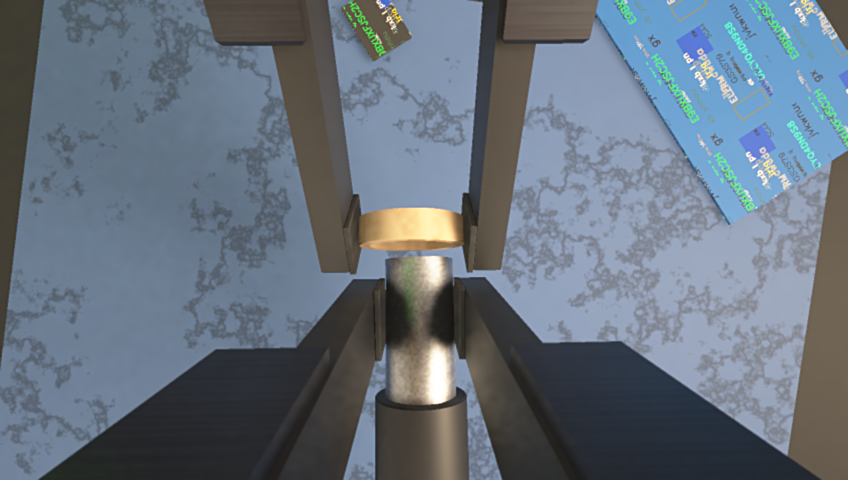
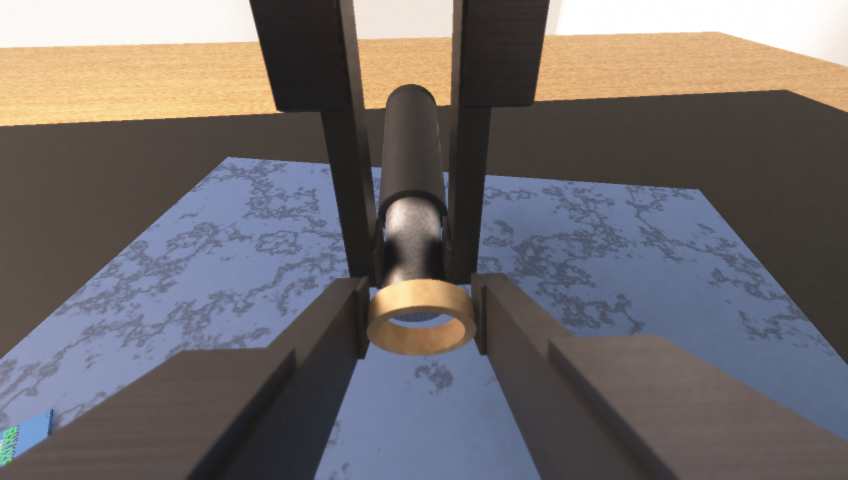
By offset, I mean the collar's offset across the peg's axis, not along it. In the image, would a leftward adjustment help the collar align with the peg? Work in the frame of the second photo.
Yes
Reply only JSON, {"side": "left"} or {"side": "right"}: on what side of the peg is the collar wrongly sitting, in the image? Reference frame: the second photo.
{"side": "right"}
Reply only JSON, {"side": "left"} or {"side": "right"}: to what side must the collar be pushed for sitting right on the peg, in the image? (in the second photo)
{"side": "left"}
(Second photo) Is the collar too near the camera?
Yes
